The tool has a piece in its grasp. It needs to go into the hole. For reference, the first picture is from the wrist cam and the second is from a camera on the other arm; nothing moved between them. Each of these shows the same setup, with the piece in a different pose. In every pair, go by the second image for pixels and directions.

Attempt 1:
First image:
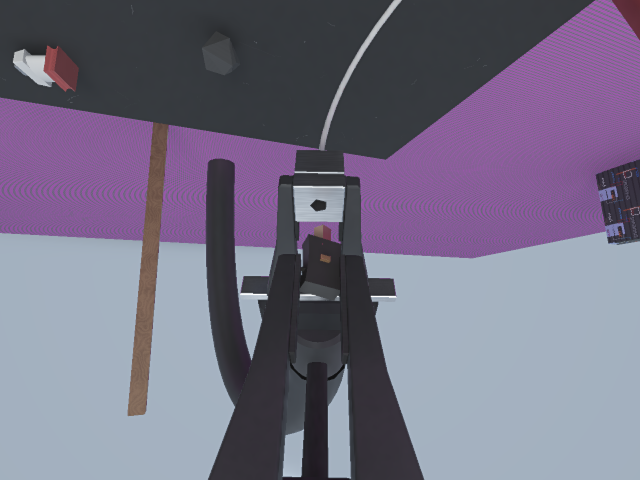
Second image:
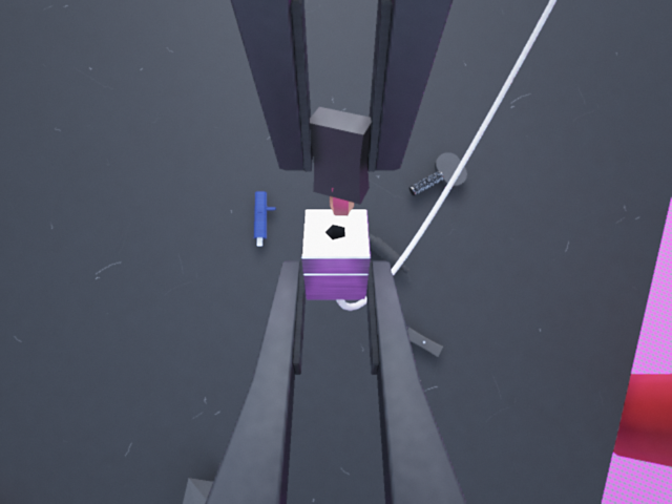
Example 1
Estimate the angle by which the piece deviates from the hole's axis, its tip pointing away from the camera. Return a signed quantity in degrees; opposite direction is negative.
0
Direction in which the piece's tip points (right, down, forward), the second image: [0.02, 0.63, 0.78]

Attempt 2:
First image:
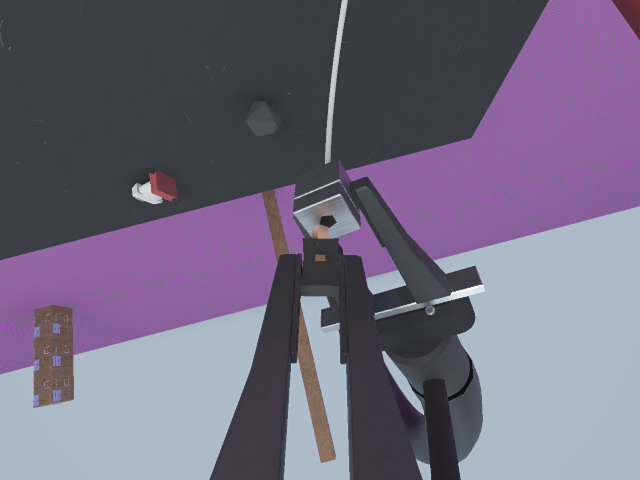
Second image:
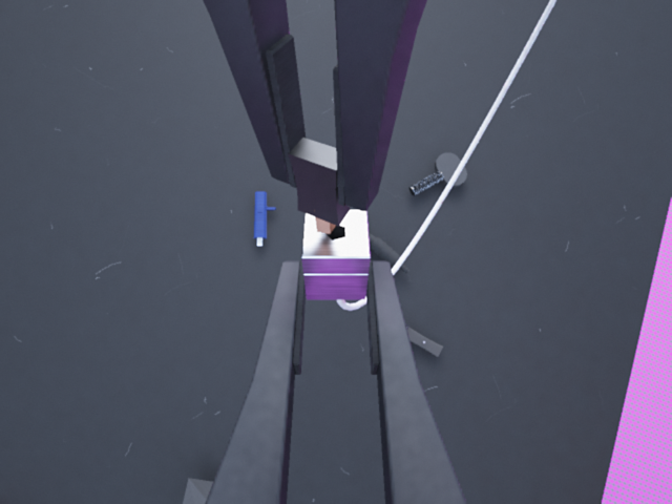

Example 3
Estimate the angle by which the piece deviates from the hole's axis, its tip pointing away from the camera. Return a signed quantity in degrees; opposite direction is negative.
+3
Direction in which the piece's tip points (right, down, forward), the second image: [0.04, 0.58, 0.82]
